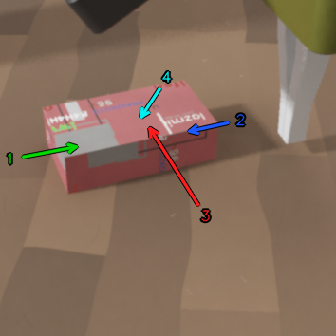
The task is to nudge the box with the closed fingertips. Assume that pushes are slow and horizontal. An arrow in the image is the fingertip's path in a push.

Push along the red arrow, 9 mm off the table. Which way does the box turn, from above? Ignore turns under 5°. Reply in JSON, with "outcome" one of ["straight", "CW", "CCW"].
{"outcome": "CCW"}
